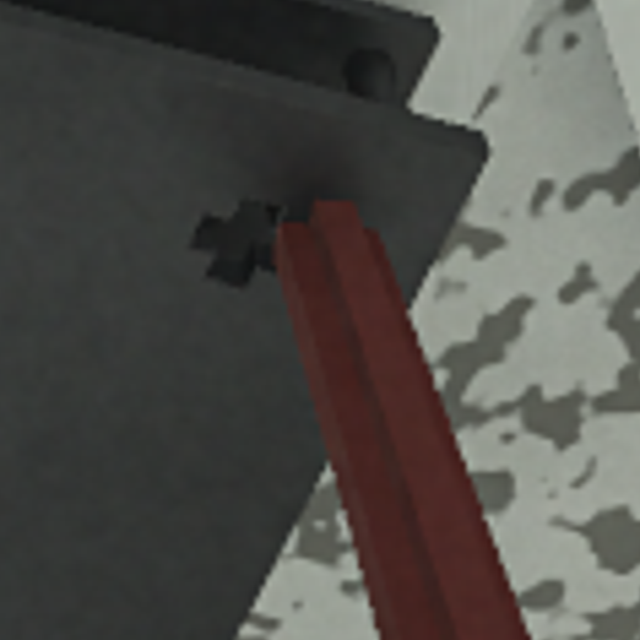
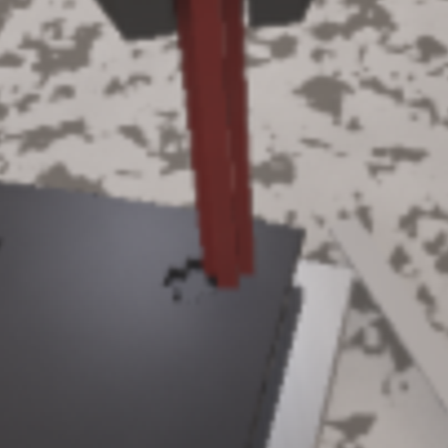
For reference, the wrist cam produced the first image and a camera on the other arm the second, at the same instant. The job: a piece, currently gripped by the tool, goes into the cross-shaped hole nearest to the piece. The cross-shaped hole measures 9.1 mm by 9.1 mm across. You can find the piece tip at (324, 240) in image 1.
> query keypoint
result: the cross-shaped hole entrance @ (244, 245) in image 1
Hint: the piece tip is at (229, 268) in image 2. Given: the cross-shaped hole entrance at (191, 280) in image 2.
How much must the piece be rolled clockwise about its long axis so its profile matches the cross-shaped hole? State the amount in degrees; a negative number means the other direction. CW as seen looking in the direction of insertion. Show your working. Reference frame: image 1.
Across its leading end, its midline runs from (275, 236) to (373, 244)
Matched to the cross-shaped hole, that would run from (278, 228) to (370, 252)
So it's rolled about 11° counterclockwise
So: 11

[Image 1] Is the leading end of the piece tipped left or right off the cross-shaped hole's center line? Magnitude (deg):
left, 2°

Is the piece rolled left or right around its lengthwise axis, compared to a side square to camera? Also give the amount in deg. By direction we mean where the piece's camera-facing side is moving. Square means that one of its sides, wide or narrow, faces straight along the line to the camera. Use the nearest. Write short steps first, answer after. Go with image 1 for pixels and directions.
Across its leading end, its midline runs from (275, 236) to (373, 244)
Square to the camera, that would run from (276, 254) to (372, 226)
So it's rolled about 25° right
So: right, 25°

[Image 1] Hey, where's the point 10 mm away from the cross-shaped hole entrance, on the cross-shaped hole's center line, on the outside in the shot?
(259, 315)

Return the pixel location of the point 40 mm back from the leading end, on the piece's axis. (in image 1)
(428, 560)

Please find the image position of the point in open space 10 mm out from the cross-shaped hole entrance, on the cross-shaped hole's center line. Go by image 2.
(186, 248)

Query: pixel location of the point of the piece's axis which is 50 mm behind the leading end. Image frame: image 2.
(213, 57)

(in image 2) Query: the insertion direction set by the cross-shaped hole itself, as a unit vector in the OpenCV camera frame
[0.00, 0.41, 0.91]

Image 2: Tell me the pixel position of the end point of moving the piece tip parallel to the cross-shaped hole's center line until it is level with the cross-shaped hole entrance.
(230, 271)

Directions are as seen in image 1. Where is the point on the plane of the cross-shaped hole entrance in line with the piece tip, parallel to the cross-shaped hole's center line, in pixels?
(322, 234)

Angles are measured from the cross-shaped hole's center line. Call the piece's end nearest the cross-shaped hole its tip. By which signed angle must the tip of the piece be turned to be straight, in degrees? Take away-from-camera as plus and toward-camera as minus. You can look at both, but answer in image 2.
+3°

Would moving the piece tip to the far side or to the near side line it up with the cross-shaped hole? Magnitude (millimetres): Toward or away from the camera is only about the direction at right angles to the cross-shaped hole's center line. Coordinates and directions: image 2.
near side, 0.7 mm
